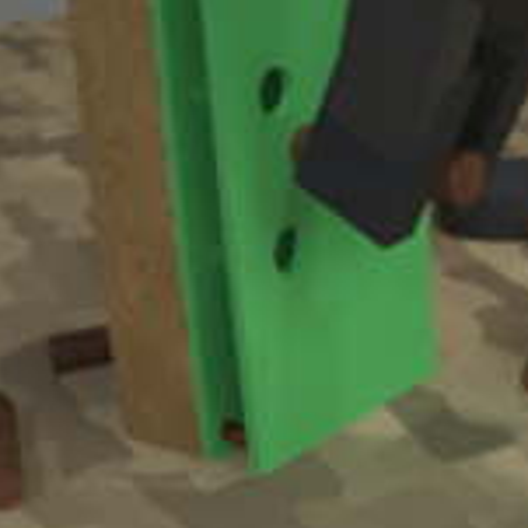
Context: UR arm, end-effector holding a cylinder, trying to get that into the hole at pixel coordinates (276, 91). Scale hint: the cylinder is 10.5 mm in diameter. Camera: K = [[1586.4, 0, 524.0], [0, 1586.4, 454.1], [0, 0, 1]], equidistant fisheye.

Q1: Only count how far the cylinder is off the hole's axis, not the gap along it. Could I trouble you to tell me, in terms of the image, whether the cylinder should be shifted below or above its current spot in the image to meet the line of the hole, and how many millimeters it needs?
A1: Above, 10.7 mm
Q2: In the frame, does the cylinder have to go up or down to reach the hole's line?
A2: It has to go up in the frame.
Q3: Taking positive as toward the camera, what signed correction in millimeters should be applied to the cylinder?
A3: +11.5 mm
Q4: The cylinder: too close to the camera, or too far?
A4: Too far
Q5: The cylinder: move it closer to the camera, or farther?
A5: Closer
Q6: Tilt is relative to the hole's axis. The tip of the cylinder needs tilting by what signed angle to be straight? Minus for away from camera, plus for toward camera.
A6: +5°
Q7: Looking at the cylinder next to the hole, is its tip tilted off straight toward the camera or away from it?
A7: Its tip is tilted off away from the camera.
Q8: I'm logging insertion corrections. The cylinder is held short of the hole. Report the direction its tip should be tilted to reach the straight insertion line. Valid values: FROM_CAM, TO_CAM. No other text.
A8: TO_CAM
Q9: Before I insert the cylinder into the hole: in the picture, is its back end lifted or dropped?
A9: Dropped
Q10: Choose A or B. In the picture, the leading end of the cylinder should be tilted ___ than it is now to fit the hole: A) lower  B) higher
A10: A
